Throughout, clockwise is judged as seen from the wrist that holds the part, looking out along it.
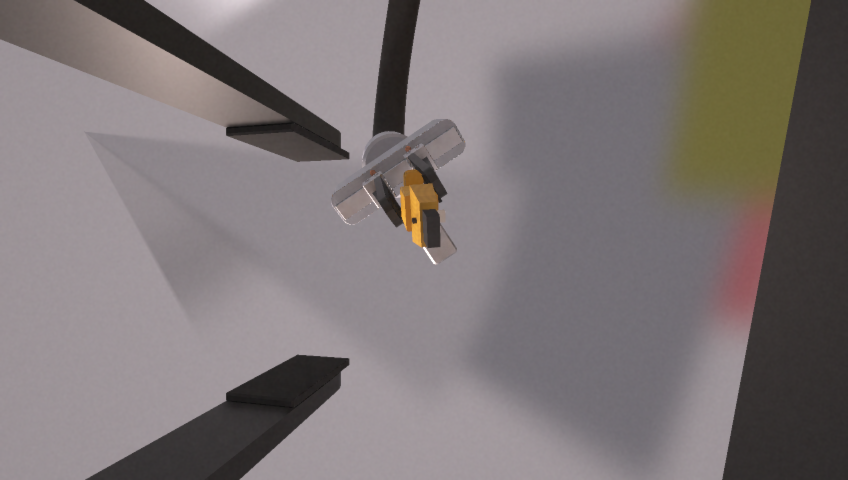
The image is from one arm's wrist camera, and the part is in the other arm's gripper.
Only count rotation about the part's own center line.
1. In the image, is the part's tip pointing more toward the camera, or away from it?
toward
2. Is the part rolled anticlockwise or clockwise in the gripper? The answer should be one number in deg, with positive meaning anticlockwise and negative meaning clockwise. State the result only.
30
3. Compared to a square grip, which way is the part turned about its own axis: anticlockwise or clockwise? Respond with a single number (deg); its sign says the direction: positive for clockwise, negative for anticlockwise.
-30
